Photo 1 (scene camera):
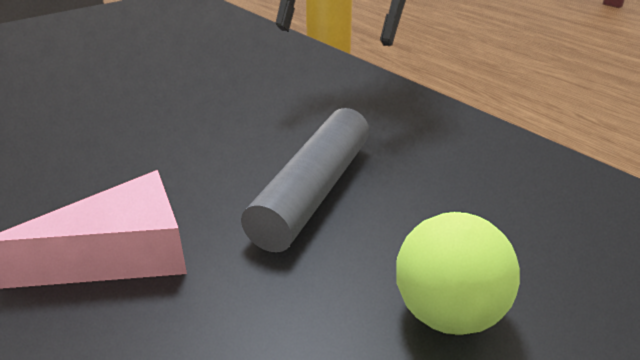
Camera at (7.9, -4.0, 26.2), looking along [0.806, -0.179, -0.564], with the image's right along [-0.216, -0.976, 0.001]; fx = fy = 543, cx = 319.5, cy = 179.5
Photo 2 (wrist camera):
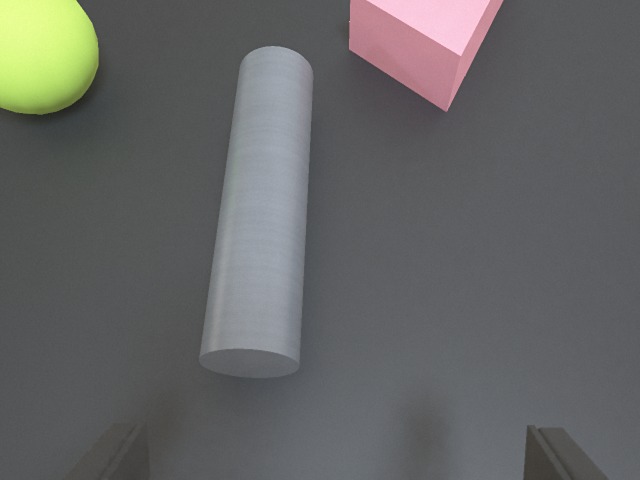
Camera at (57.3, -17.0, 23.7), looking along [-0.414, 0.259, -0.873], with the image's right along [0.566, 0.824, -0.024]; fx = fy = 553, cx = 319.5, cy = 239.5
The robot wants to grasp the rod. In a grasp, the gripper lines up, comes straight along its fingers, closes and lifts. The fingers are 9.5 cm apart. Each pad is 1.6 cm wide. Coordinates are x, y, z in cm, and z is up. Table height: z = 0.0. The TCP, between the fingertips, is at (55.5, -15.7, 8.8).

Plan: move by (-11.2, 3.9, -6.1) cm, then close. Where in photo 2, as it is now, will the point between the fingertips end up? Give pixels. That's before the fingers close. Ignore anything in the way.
(262, 202)

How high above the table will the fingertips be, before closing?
2.8 cm

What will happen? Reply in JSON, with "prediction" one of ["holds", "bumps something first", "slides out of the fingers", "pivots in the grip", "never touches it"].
{"prediction": "holds"}

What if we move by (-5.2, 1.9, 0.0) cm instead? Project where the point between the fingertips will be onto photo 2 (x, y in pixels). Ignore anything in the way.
(287, 261)

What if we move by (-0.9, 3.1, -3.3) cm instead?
(397, 384)
